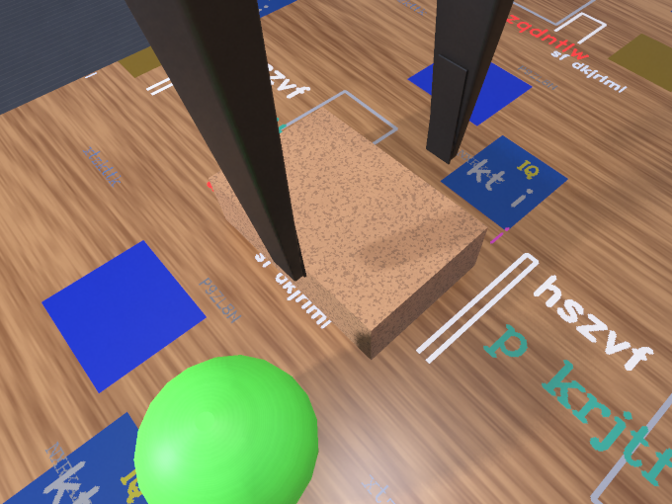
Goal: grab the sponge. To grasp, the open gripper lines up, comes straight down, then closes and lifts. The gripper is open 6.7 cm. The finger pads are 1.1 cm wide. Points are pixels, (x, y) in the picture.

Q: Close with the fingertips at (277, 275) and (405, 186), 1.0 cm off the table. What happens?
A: It's held firmly, and lifts cleanly.
